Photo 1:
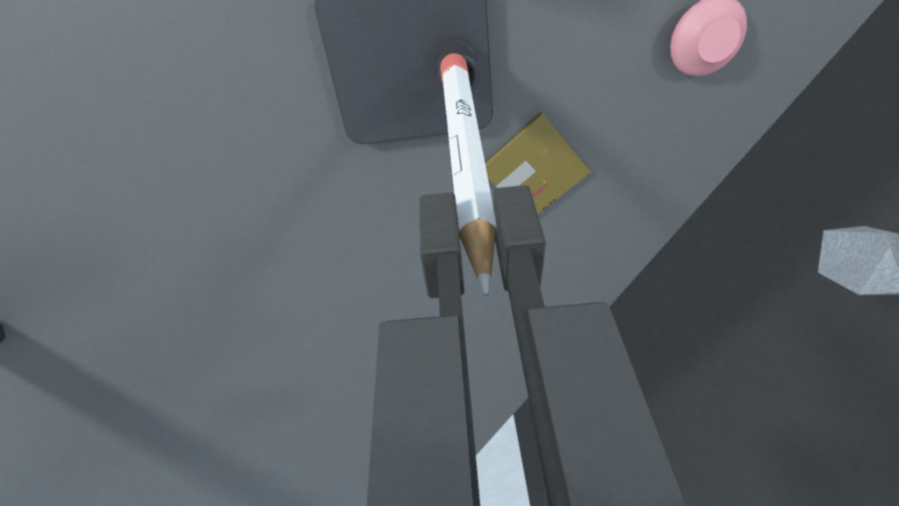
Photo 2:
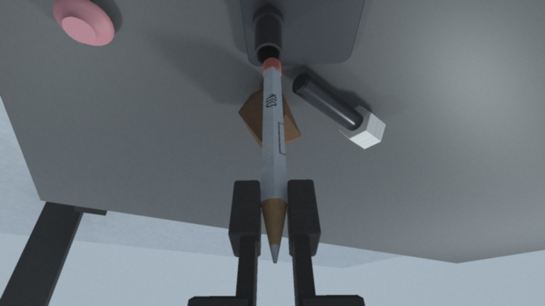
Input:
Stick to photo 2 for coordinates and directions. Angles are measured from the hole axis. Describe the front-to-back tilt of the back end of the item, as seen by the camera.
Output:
Leaning toward the camera
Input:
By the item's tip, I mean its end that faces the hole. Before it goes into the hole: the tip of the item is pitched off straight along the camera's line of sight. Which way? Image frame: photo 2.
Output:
Away from the lens
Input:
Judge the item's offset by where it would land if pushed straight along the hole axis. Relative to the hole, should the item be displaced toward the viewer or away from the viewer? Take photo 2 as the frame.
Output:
Toward the viewer
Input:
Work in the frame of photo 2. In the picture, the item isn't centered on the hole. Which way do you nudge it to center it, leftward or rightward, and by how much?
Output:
Leftward, 2.0 mm
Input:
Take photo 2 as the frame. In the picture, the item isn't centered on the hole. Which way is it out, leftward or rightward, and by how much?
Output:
Rightward, 2.0 mm
